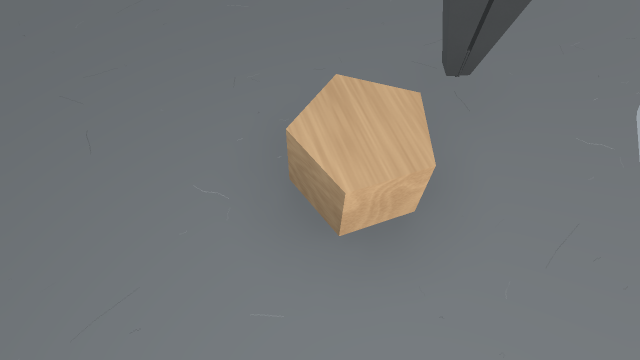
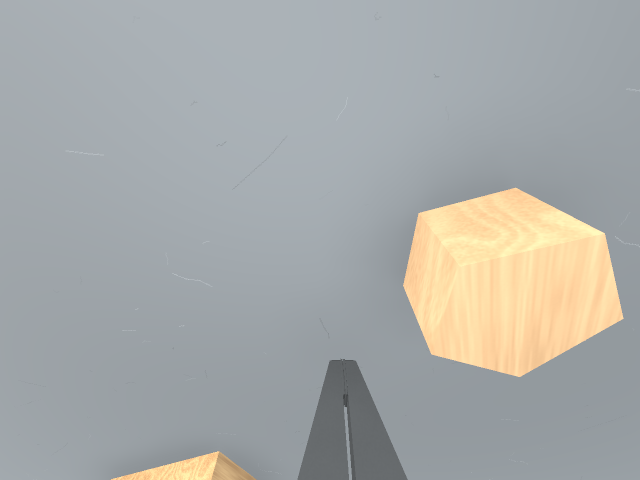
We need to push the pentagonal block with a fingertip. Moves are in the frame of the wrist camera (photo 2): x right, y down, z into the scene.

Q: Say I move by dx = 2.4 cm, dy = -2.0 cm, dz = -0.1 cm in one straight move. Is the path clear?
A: Yes.

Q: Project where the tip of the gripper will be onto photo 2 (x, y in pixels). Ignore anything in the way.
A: [393, 324]

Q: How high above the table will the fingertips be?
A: 1.0 cm
